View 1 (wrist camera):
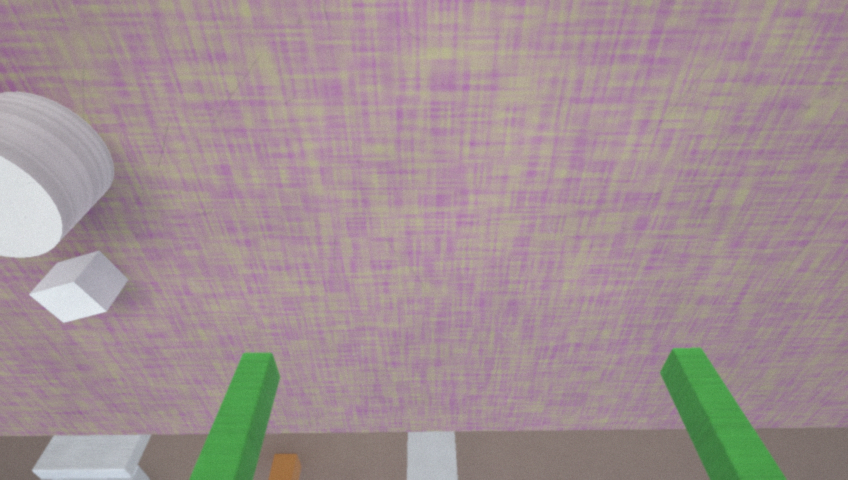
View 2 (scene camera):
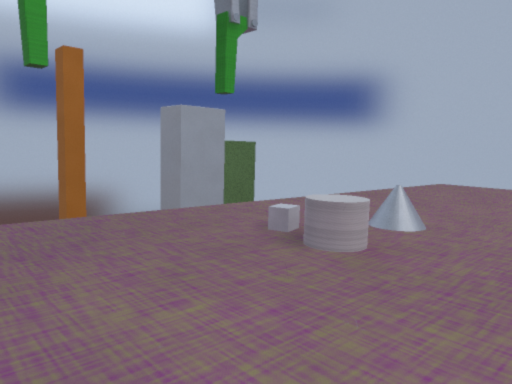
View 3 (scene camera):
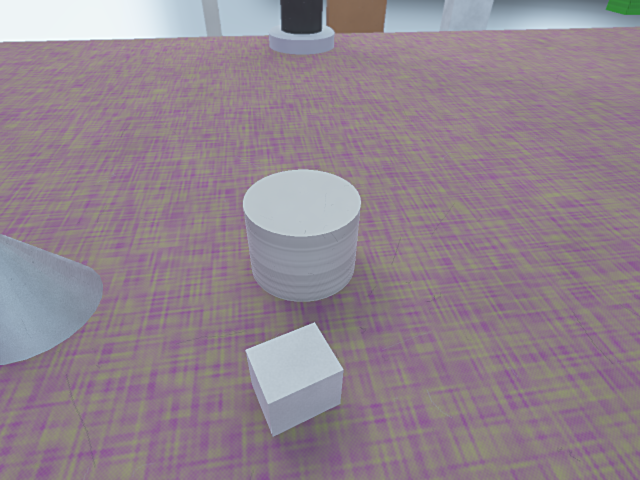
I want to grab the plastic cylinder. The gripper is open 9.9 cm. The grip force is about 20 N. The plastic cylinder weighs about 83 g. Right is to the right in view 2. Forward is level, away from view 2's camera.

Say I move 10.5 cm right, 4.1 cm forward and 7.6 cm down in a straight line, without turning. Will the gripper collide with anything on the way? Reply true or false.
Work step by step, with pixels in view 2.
Path of the gripper's tip: (146, 82) to (322, 215)
Height above the table: 11.4 cm to 3.8 cm
Nothing is in the way.
Answer: false
